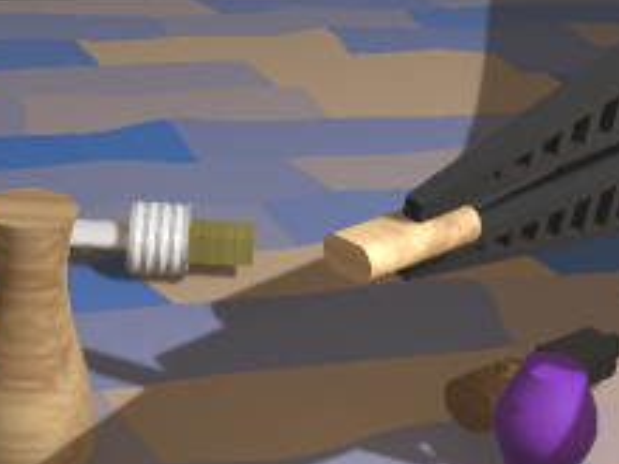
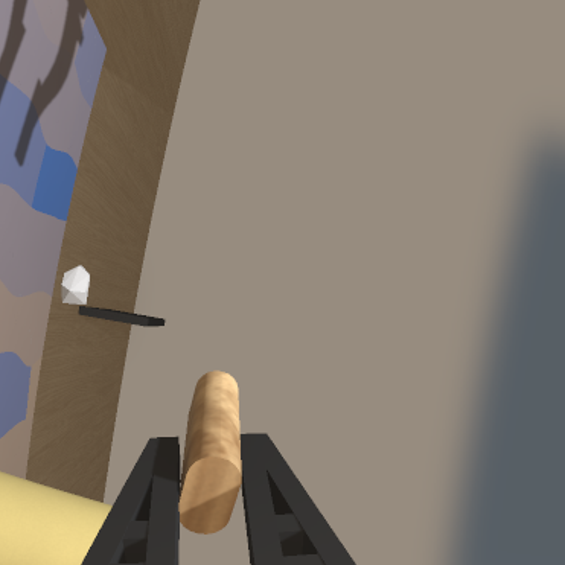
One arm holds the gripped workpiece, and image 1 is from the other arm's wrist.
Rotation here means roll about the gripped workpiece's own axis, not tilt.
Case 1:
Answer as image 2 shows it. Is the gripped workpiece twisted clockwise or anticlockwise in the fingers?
Clockwise
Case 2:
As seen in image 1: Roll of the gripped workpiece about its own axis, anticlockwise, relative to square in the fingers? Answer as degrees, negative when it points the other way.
15.6
